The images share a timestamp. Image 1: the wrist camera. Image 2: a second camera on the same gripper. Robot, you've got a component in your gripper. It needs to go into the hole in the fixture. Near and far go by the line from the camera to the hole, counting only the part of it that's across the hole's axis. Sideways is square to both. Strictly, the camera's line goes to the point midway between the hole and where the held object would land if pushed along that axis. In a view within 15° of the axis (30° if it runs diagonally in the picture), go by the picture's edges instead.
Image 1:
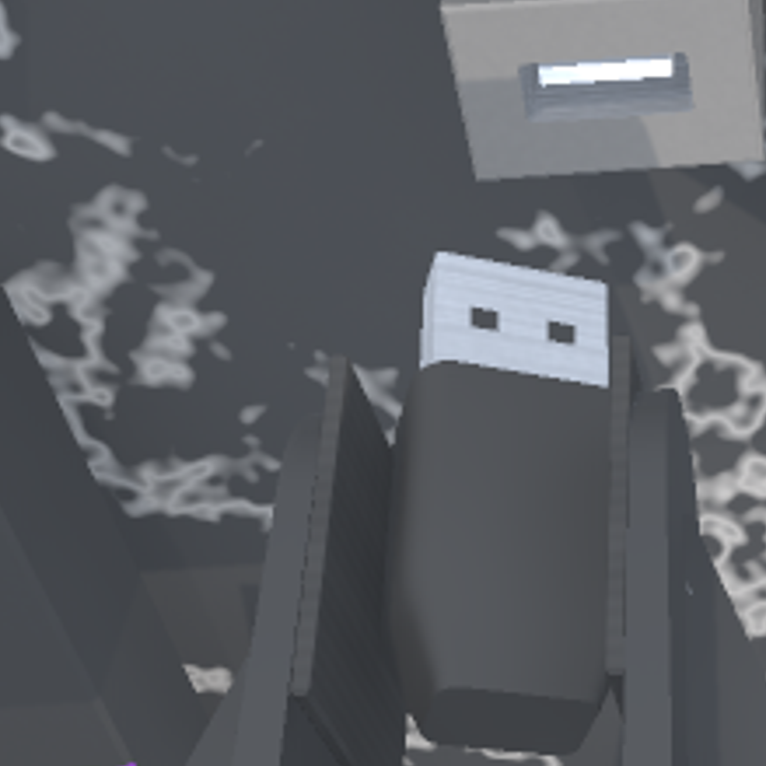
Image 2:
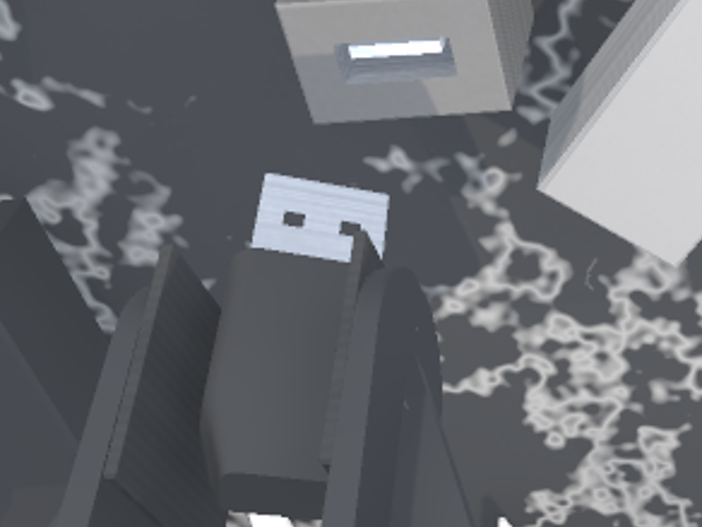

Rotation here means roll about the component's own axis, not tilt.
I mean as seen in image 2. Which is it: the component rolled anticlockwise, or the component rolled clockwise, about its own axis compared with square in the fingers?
Clockwise

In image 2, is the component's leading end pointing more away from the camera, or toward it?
Away

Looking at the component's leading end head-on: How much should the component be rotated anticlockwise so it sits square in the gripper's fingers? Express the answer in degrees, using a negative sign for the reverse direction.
-25
